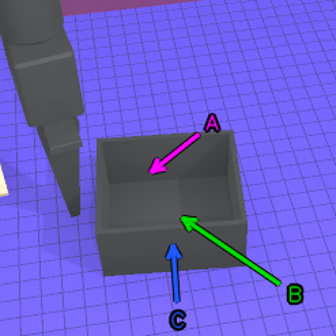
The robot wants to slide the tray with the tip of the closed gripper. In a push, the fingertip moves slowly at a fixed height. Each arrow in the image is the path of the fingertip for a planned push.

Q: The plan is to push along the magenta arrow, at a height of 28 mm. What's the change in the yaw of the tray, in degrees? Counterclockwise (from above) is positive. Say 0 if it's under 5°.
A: 17
